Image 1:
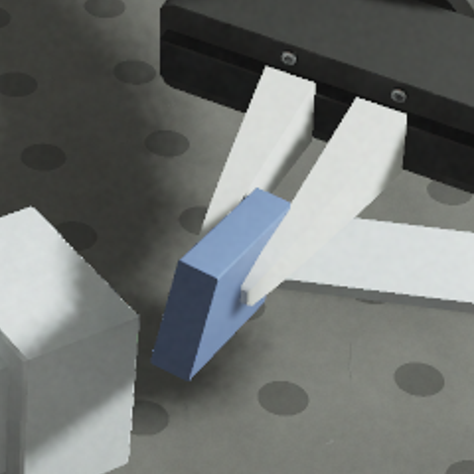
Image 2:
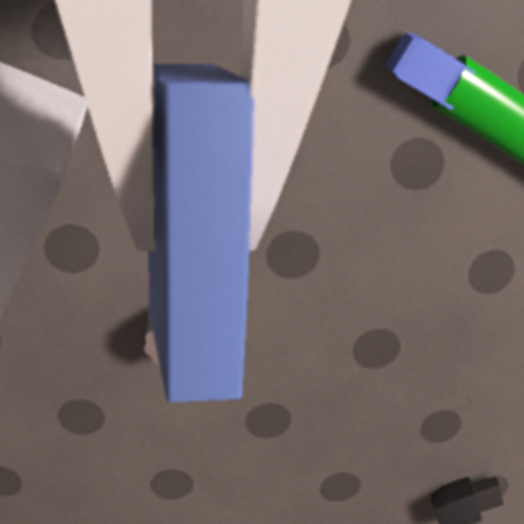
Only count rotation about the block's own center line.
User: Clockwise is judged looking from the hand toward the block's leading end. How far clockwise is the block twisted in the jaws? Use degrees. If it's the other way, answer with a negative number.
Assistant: -5

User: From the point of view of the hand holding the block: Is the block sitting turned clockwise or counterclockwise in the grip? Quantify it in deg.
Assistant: counterclockwise, 5°

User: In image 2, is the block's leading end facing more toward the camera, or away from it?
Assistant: away
